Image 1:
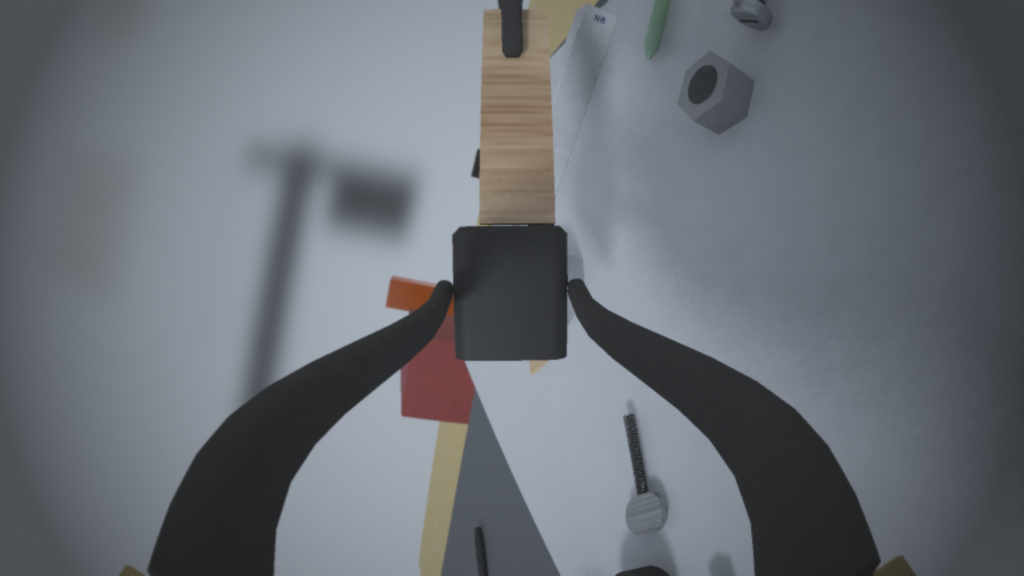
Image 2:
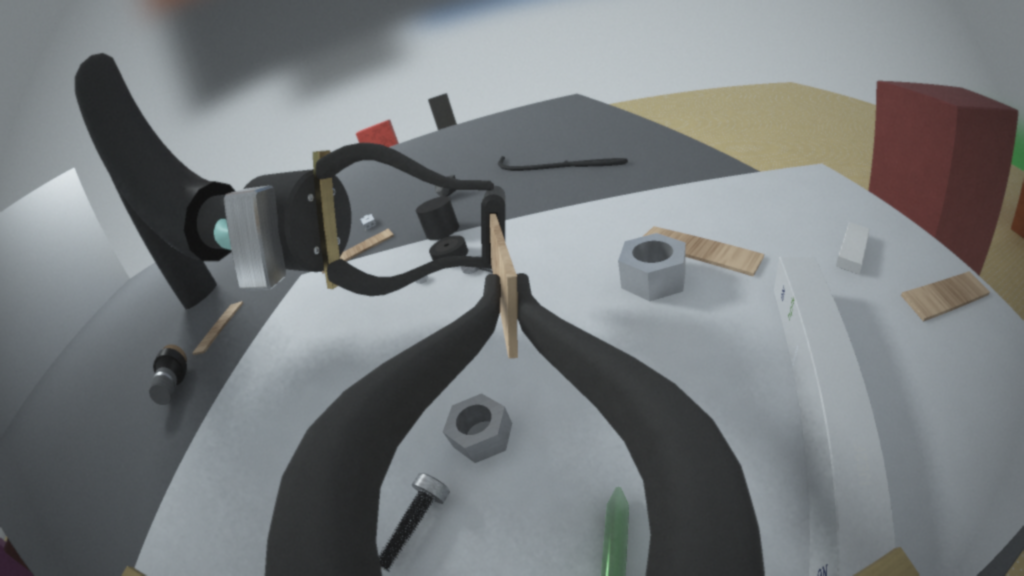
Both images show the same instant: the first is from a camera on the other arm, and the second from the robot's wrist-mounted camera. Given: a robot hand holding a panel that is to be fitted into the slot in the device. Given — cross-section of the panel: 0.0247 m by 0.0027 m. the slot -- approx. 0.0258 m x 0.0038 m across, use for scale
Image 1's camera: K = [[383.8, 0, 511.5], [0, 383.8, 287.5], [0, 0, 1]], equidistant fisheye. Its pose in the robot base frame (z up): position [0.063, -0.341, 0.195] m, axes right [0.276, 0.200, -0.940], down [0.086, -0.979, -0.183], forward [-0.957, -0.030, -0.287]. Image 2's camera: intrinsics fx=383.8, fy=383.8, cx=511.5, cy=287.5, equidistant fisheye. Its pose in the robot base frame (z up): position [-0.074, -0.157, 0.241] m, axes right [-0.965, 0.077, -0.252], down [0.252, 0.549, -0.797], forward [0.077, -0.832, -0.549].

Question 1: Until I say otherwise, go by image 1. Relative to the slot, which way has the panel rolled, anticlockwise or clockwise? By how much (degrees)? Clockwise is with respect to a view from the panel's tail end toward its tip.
anticlockwise, 1°
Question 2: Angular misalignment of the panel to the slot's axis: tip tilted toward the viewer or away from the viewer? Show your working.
Tip at (517, 224)
50 mm back along its center line: (516, 88)
If it were straight, that would be at (515, 83)
The difference has a component of 4.9 px away from the viewer
At about 1.15 px/mm, that's 4.9 / 1.15 = 4.3 mm
Its tail end leans asin(4.3 / 50) = 5° that way, so its tip points toward the viewer
So: toward
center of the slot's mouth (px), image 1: (516, 226)
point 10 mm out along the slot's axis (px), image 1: (516, 195)
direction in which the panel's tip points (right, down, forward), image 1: [0.01, 1.00, 0.01]
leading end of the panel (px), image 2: (493, 239)
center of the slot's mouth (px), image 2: (493, 238)
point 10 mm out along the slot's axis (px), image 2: (492, 243)
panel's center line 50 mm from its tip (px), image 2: (501, 273)
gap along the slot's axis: 0.6 mm
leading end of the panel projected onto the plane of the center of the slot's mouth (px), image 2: (493, 238)
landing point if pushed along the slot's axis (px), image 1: (517, 226)
